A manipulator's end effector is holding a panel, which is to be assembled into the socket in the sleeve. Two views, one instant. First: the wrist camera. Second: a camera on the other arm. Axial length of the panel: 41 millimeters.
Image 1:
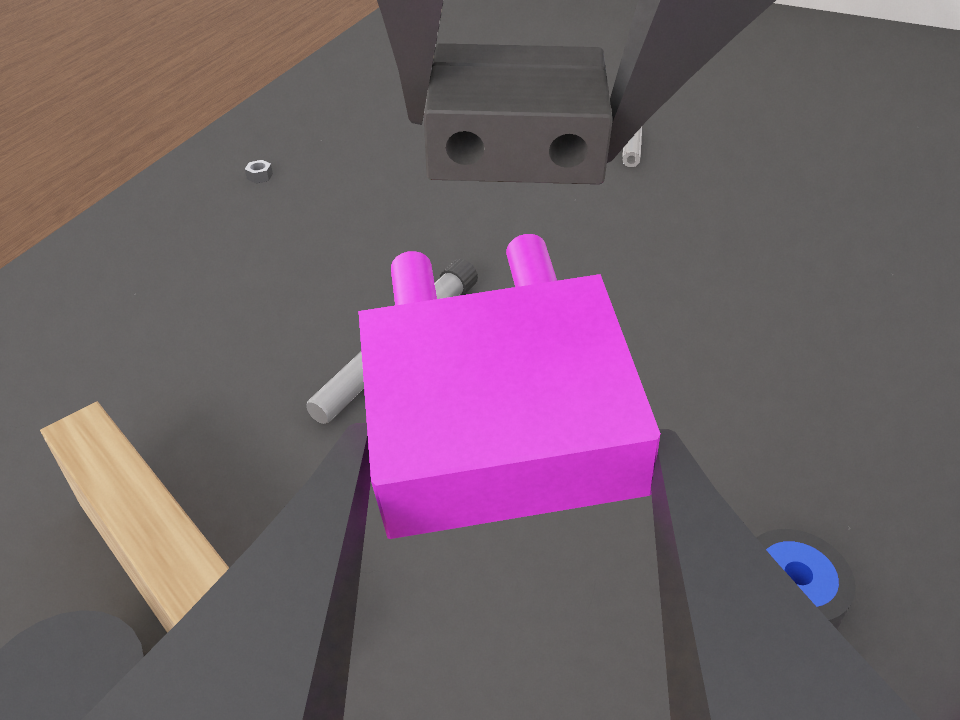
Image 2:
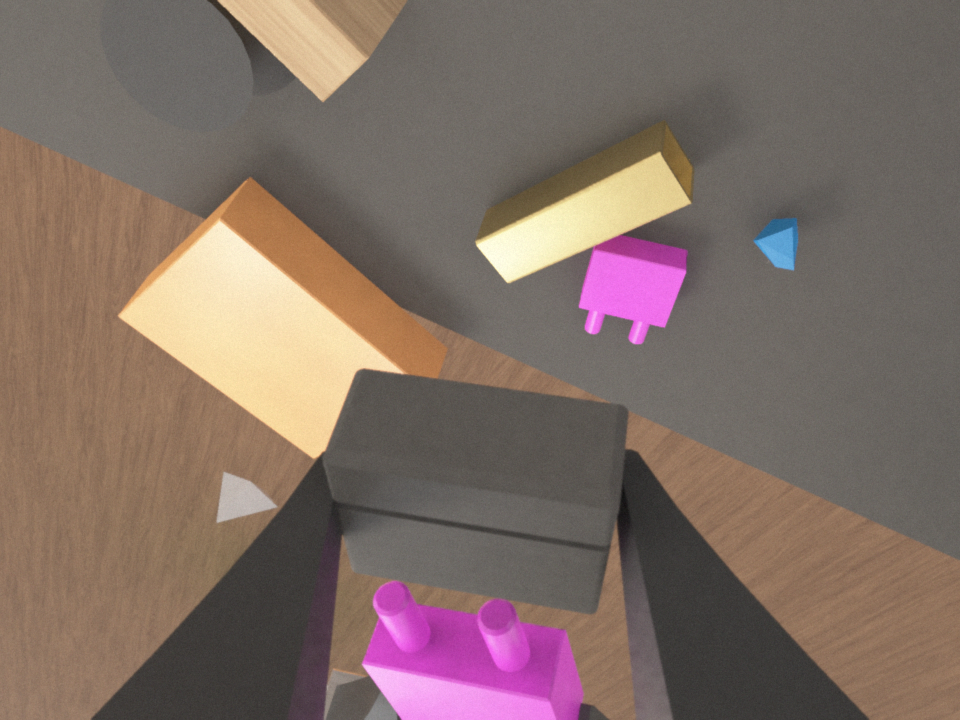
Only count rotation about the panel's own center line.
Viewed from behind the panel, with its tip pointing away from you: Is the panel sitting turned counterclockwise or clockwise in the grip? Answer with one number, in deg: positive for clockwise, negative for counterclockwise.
-3

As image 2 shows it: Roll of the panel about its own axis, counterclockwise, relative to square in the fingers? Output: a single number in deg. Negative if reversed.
-3

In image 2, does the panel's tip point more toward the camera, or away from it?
toward
